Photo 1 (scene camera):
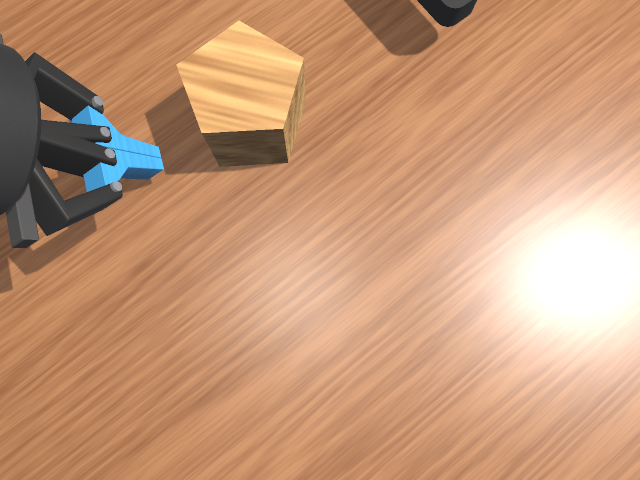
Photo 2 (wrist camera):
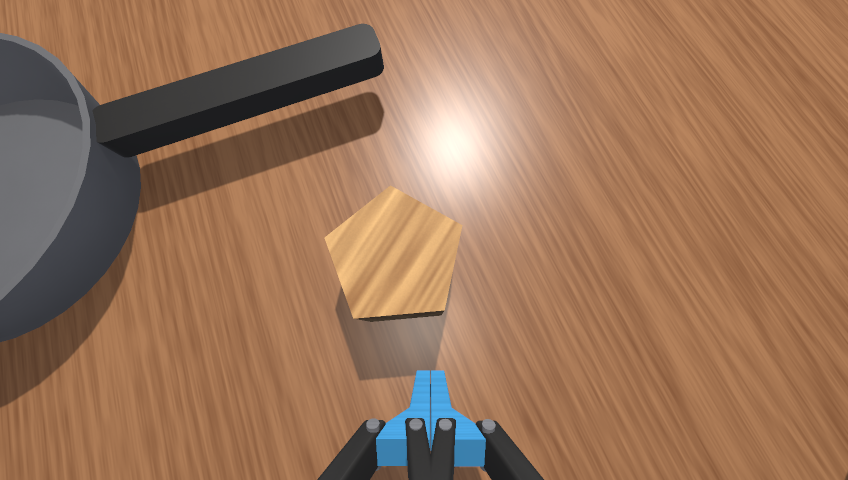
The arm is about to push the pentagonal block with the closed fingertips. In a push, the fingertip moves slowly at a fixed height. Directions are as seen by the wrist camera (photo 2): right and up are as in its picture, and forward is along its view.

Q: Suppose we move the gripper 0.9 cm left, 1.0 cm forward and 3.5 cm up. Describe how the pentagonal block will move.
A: It slides along with almost no turn.
